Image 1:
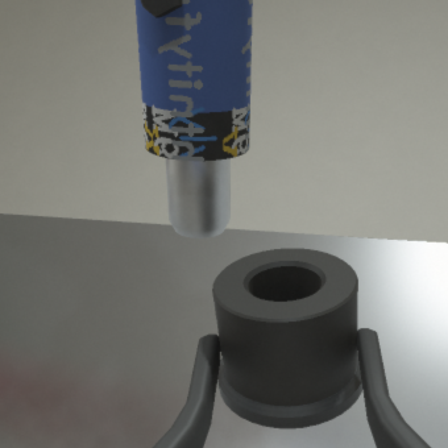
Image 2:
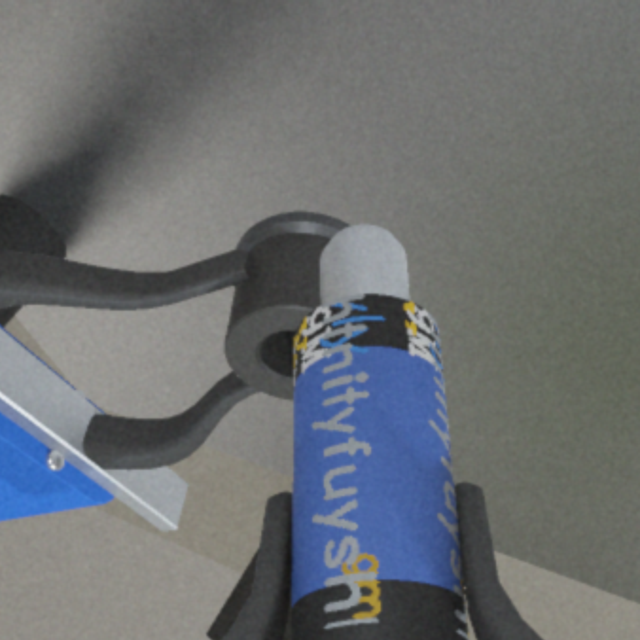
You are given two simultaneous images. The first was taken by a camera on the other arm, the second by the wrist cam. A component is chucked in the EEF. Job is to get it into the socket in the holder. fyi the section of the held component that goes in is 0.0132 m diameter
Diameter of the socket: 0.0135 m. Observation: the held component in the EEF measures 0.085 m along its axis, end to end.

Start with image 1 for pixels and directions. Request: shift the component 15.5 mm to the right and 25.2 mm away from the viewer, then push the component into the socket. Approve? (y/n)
No. That move goes the wrong way. Swing the component's tail end 7° to the left, pivoting on its tip. Move the component 15.5 mm to the right and 25.2 mm toward the viewer. Then push it straight in.
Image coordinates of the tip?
(199, 228)
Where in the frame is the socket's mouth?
(284, 279)
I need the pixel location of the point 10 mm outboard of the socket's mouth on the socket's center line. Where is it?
(281, 229)
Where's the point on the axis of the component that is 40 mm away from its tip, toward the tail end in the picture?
(194, 21)
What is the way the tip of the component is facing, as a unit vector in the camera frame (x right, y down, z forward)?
[-0.04, 0.86, 0.51]
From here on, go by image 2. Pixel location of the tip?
(362, 250)
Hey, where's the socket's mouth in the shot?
(295, 358)
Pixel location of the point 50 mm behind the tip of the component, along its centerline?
(375, 552)
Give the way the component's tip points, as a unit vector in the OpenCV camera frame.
[-0.01, -0.87, 0.49]
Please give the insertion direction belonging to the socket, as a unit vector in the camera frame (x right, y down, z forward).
[0.08, -0.83, 0.56]
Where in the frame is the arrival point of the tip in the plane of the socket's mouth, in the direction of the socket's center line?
(362, 246)
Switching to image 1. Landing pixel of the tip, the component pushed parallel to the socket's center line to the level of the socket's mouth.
(200, 231)
